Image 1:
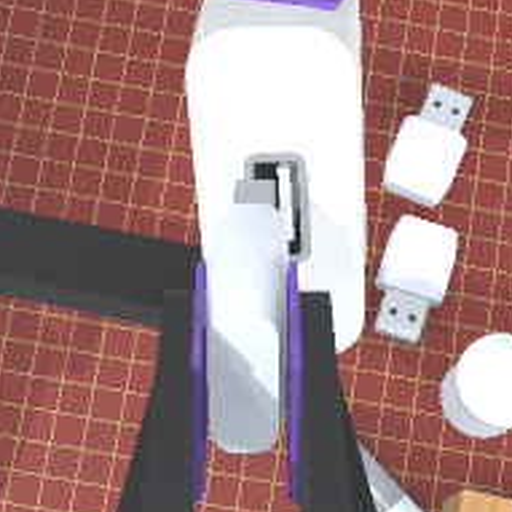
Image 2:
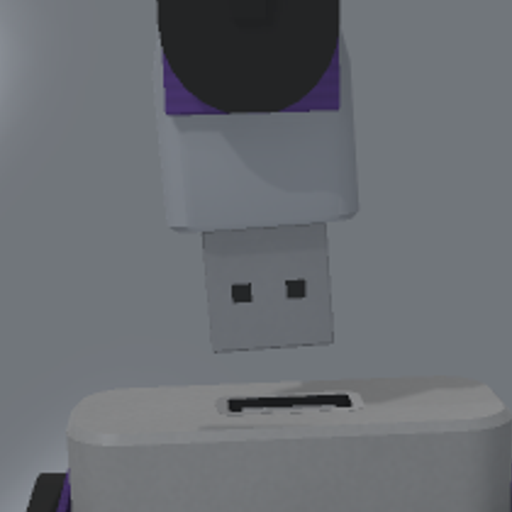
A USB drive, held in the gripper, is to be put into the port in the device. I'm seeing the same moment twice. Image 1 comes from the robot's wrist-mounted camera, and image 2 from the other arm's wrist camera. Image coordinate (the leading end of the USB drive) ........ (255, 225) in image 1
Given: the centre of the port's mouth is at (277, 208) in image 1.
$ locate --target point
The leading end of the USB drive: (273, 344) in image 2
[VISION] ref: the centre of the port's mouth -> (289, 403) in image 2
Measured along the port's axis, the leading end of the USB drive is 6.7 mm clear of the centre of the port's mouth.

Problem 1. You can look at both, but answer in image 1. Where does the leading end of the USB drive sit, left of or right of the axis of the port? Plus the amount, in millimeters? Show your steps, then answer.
Tip at (255, 225), port at (277, 208)
Gap along the axis ≈ 6.7 mm
Pushed straight in, it lands at (259, 196)
Its miss has a component of 19.9 px left
Scale that way ≈ 8.5 px/mm
Offset = 19.9 / 8.5 = 2.3 mm
=> Left, 2.3 mm
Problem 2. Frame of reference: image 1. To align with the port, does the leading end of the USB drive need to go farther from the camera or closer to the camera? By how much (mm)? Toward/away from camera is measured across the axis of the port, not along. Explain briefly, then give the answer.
Image 1: tip at (255, 225), port at (277, 208)
Image 2: tip at (273, 344), port at (289, 403)
Let g be the gap along the axis, d the offset away from image 1's camera, and s the offset to the right in image 1
s ≈ -2.3 mm
In image 1 it looks 2.2 mm out along the axis: 0.5 g + 0.86 d + 0.01 s = 2.2
In image 2 it looks 5.8 mm out along the axis: 0.96 g - 0.03 d + 0.26 s = 5.8
Solving: g = 6.6 mm, d = -1.3 mm
=> Farther, 1.3 mm
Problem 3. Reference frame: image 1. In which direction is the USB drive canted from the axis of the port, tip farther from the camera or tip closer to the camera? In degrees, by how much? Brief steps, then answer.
If it were straight, the USB drive would be seen about 31° from end-on
It's seen about 28° from end-on
Its rear end leans 31 - 28 = 3° closer to the camera, so its tip points farther from the camera
=> Farther, 3 degrees
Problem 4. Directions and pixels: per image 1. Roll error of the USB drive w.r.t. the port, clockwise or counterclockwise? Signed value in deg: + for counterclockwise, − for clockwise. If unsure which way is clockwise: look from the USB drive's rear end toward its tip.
-3
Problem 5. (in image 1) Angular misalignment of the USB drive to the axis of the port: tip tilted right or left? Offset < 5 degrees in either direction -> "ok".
ok
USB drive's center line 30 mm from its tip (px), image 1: (244, 371)
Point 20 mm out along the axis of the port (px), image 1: (266, 302)
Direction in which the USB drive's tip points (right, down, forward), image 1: [0.04, -0.51, 0.86]
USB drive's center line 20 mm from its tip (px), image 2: (257, 139)
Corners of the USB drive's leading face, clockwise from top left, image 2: (213, 345), (332, 336), (334, 344), (212, 353)
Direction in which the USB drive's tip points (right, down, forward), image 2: [0.07, 0.96, 0.27]
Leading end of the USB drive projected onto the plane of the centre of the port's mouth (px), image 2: (274, 409)
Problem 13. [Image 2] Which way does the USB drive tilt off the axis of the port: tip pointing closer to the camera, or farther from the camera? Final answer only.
Closer
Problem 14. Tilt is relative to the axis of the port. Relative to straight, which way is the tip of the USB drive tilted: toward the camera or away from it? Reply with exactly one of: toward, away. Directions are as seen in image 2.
toward
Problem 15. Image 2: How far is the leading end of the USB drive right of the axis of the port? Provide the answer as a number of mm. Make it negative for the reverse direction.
-1.5
